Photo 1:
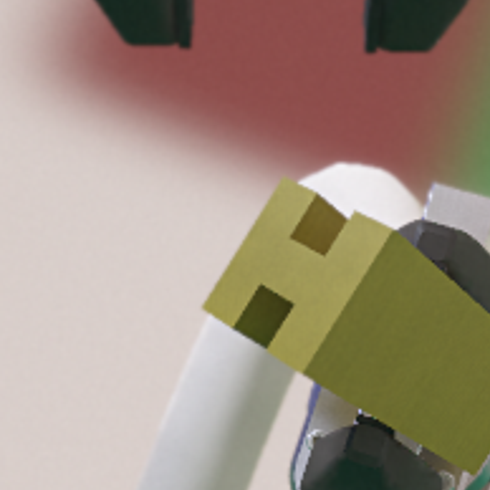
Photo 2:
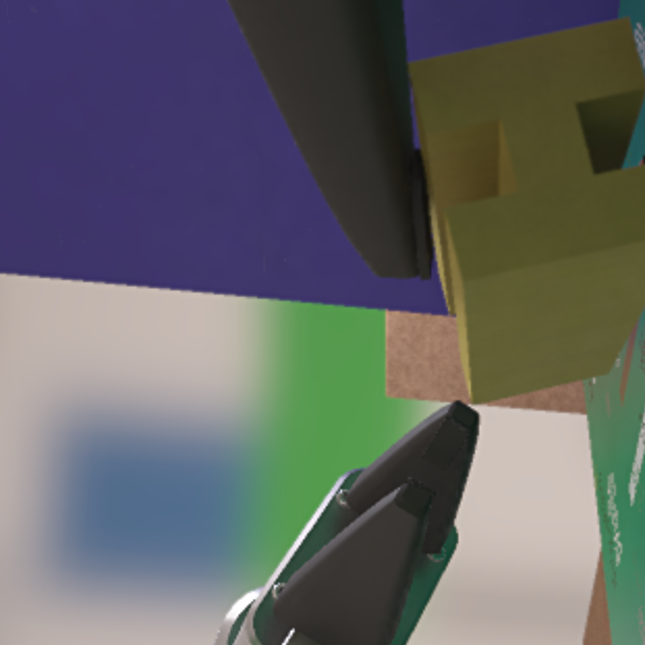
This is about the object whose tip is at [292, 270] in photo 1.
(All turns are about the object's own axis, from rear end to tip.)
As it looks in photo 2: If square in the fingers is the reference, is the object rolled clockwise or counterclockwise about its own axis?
Counterclockwise

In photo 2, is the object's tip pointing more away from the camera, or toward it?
Away
